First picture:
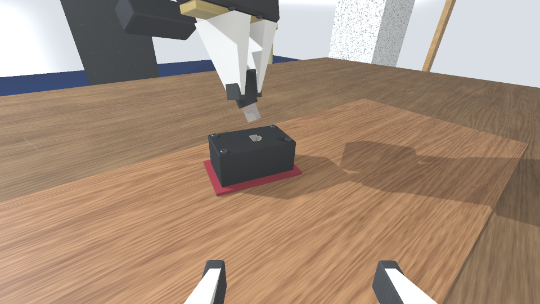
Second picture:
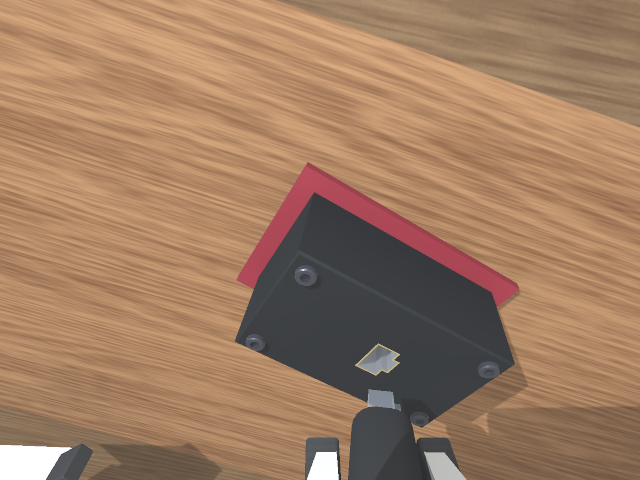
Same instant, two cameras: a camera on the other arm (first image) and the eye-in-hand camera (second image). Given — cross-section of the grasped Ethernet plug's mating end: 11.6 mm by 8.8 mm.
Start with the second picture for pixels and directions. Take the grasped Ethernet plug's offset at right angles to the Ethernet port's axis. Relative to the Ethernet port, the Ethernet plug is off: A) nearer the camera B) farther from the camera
A

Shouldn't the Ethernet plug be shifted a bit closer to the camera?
No

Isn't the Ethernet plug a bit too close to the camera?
Yes

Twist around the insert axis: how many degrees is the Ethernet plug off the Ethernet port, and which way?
30°, counterclockwise

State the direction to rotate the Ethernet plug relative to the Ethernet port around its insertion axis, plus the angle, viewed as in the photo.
clockwise, 30°

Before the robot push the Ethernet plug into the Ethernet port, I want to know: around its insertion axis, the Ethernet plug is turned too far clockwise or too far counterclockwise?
Too far counterclockwise

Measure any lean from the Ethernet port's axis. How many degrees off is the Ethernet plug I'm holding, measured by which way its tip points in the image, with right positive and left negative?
-2°

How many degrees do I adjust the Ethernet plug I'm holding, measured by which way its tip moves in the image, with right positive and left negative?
2°

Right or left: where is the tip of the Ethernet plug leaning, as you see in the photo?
left

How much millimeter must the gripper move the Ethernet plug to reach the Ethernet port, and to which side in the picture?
0.6 mm to the left

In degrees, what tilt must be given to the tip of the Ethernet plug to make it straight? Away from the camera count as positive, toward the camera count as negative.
-28°

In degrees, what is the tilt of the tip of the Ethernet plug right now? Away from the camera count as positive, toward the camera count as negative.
+28°
